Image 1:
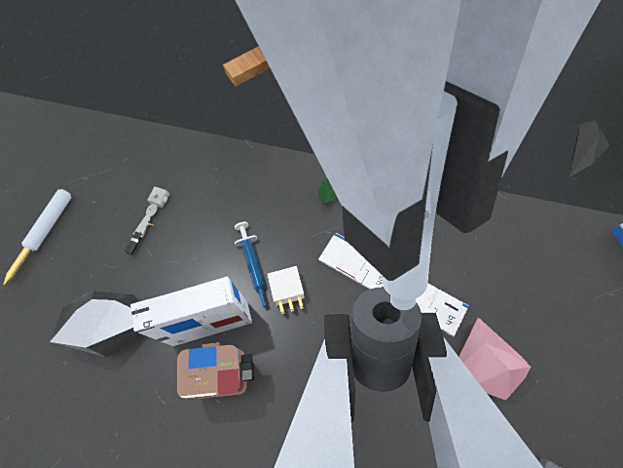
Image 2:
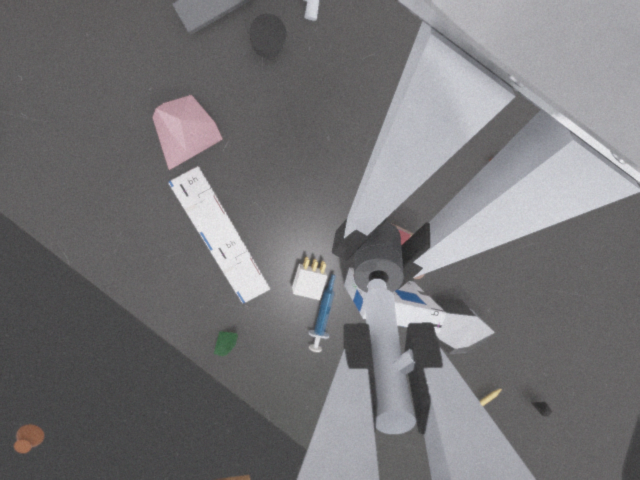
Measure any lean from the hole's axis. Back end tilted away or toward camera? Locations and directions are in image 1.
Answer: toward
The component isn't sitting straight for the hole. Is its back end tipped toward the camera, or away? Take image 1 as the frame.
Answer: Toward
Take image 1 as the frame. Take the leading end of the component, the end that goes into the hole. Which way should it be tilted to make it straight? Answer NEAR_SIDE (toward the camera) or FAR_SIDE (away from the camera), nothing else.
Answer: NEAR_SIDE
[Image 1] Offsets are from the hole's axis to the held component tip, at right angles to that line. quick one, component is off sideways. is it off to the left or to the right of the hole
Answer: to the right
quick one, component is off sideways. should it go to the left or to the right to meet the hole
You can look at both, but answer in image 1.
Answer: to the left
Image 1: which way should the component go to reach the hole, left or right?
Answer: left
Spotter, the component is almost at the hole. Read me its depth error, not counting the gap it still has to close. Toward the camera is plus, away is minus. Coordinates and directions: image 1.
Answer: +2.2 mm
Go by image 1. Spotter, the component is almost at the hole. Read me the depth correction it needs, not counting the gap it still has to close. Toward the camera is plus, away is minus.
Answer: -2.2 mm
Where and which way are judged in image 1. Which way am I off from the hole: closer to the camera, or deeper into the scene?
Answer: Closer to the camera.
